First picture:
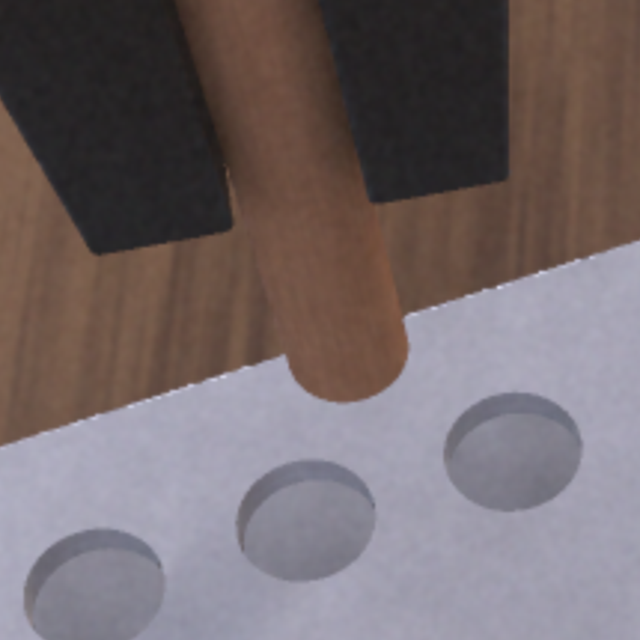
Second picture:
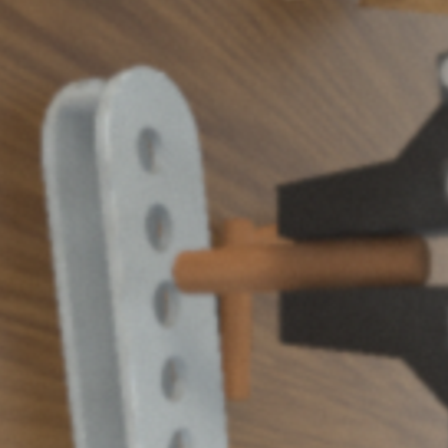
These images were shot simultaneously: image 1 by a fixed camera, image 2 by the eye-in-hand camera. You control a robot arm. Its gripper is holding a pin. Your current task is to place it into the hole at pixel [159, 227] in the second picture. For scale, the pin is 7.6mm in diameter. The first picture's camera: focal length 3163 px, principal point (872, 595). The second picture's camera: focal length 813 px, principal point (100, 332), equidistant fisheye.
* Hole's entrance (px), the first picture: (512, 451)
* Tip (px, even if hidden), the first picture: (350, 359)
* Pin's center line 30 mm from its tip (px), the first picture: (266, 60)
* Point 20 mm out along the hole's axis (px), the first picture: (477, 280)
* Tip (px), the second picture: (181, 273)
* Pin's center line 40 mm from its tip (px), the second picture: (407, 262)
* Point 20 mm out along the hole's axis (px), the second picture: (257, 218)
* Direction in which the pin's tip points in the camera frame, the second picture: [-0.77, 0.00, 0.64]
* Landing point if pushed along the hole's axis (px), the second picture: (146, 275)
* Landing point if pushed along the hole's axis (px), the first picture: (367, 419)

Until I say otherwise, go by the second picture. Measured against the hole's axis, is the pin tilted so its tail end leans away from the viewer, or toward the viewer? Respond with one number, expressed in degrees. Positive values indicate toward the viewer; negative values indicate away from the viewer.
1

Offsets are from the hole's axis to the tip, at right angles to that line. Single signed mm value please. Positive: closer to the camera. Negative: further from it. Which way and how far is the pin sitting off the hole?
5.4

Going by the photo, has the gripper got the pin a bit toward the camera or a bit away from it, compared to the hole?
A bit toward the camera, 5.4 mm.

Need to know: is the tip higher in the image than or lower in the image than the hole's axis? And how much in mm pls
Lower, 8.3 mm

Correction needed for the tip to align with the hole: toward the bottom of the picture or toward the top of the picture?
Up
